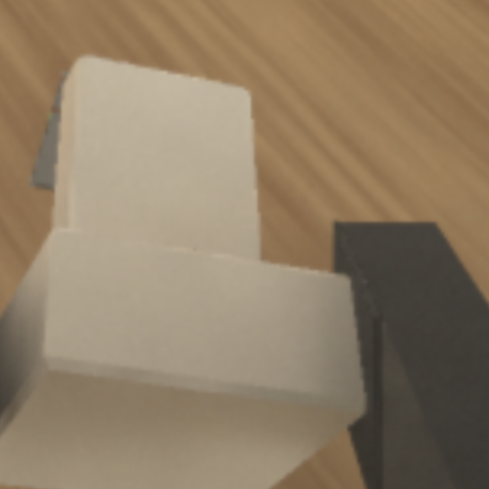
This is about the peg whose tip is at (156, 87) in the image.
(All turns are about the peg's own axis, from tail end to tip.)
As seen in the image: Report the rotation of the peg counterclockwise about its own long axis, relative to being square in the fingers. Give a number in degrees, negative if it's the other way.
-20
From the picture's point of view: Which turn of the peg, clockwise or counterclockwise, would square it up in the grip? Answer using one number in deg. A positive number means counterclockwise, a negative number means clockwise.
20
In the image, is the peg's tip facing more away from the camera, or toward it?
away
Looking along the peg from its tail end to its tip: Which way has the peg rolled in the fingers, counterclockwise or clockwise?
clockwise
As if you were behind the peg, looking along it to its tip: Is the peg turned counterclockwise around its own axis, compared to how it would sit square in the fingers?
no
